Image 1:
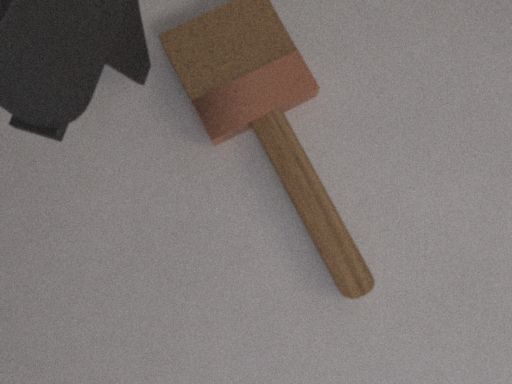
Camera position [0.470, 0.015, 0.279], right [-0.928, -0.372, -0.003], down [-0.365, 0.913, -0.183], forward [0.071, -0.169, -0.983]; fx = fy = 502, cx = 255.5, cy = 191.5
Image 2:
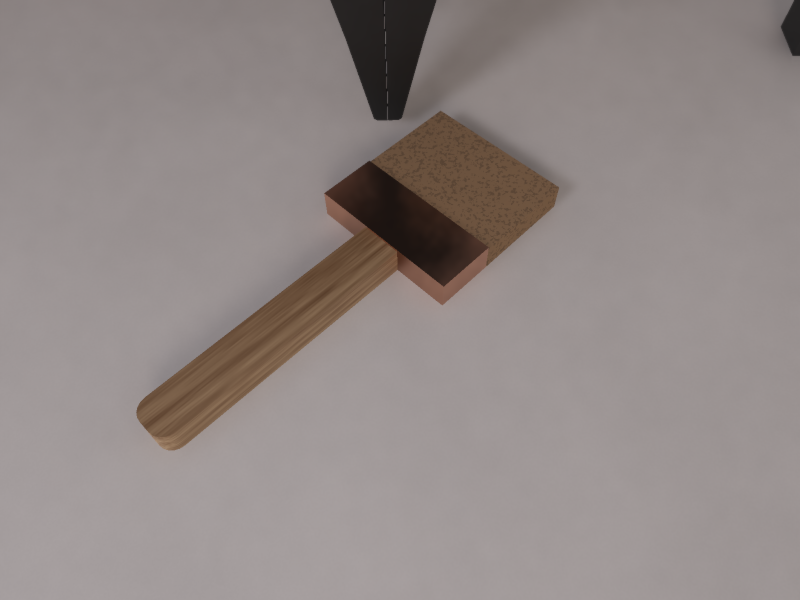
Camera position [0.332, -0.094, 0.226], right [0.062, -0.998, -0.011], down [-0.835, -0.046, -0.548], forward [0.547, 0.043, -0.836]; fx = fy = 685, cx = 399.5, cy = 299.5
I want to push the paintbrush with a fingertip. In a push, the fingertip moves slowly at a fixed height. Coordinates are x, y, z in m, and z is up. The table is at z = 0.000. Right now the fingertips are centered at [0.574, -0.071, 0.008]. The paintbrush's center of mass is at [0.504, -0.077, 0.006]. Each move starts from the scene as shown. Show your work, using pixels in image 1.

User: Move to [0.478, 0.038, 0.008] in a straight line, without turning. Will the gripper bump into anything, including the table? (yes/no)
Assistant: Path of the gripper's tip: [144, 75] to [226, 320]
Height above the table: 0.008 m to 0.008 m
Nothing is in the way.
Answer: no

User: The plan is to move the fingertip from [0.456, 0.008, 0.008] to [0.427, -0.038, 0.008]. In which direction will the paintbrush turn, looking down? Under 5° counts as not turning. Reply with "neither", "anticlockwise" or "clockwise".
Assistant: Center of mass: [262, 110]
Path: [286, 281] to [367, 222]
Looking along the push, its line passes 0.086 m right of the center of mass.
Pushing on the right turns it counterclockwise.
Answer: anticlockwise

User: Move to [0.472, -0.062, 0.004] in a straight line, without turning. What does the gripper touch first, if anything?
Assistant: Path of the gripper's tip: [144, 75] to [305, 154]
Height above the table: 0.008 m to 0.004 m
After 0.019 m, a finger hits the paintbrush at [180, 76].
Answer: The paintbrush

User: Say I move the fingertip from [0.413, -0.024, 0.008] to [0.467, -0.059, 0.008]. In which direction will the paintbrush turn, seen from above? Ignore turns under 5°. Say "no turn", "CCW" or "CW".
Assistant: Center of mass: [262, 110]
Path: [382, 256] to [312, 162]
Looking along the push, its line passes 0.004 m right of the center of mass.
That leaves almost no lever to turn it.
Answer: no turn

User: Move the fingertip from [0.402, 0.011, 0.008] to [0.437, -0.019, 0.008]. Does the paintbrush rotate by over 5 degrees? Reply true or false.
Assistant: Center of mass: [262, 110]
Path: [379, 327] to [337, 249]
The line of the push goes through the center of mass.
That leaves almost no lever to turn it.
Answer: false

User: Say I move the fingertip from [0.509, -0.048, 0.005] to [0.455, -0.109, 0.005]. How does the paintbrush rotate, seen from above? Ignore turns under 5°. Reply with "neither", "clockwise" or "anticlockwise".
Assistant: Center of mass: [262, 110]
Path: [234, 154] to [360, 92]
Looking along the push, its line passes 0.015 m right of the center of mass.
Pushing on the right turns it counterclockwise.
Answer: anticlockwise
